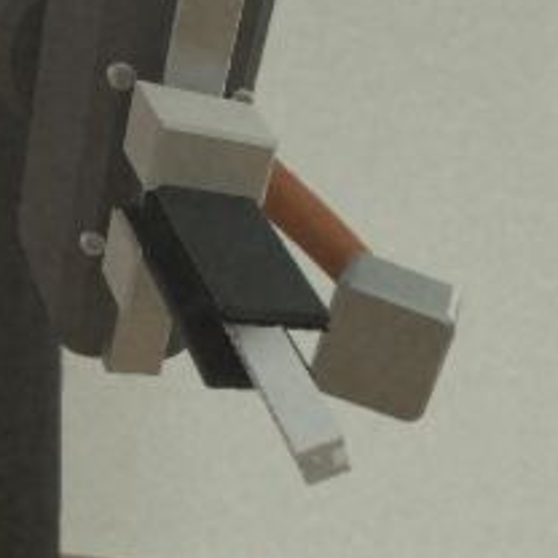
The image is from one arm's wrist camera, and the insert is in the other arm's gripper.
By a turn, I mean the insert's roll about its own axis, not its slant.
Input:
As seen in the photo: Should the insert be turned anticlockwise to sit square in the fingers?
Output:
no
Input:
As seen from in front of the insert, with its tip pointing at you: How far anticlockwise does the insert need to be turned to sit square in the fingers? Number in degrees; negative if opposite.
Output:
-27
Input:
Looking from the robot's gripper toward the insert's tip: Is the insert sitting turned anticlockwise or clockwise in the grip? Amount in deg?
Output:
clockwise, 27°
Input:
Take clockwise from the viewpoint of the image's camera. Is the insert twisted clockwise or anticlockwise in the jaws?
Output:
anticlockwise
